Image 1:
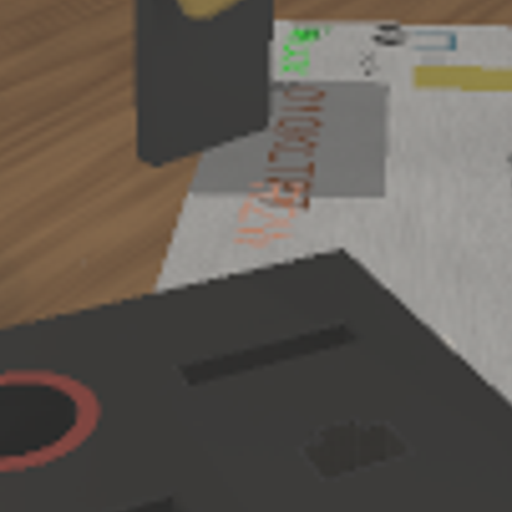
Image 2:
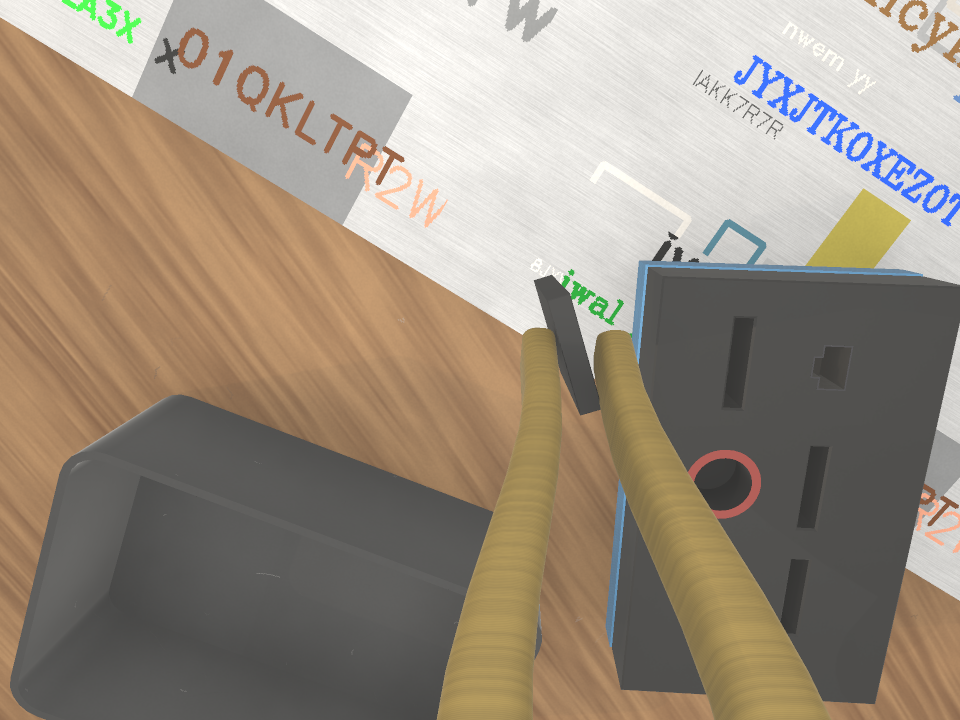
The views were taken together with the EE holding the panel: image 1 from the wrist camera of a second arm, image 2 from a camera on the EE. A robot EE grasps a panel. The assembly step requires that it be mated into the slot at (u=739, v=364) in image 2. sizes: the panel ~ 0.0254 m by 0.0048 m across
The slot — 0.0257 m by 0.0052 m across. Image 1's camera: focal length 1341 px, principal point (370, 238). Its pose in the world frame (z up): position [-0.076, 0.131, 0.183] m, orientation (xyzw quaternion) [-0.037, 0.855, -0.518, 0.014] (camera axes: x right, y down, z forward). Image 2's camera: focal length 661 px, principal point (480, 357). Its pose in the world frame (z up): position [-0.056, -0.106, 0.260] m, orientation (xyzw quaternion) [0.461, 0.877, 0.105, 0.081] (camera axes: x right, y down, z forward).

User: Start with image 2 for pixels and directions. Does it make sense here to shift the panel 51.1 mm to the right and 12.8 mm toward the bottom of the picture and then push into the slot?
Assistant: No. Tilt the panel's back end 2° to the left and 2° toward the bottom of the picture, pivoting on its leading end. Twist it 19° clockwise, as seen from its back end. Then make that move, and slide it straight in.
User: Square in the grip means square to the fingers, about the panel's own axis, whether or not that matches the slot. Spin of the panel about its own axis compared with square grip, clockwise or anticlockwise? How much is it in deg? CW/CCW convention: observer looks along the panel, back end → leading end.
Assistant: 19° anticlockwise
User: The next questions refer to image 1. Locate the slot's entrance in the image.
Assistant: (270, 350)
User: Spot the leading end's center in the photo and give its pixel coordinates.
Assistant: (205, 143)
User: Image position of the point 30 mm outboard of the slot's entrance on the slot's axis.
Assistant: (265, 154)
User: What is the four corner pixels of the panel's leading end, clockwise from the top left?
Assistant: (136, 158), (250, 120), (269, 128), (155, 168)
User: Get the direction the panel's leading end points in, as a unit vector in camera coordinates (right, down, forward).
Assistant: [-0.07, 0.88, 0.48]
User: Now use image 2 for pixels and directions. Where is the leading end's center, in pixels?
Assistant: (556, 324)
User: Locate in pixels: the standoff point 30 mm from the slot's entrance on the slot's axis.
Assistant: (782, 399)
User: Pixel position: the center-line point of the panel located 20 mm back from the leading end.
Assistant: (565, 339)
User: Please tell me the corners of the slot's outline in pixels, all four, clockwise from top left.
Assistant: (735, 318), (754, 318), (742, 408), (723, 408)
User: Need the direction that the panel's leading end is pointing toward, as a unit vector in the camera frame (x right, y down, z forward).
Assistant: [0.01, -0.22, 0.97]
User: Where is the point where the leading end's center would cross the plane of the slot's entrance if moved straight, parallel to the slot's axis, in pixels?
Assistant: (553, 317)
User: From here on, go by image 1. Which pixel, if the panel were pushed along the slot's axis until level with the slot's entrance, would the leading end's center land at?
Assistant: (207, 192)
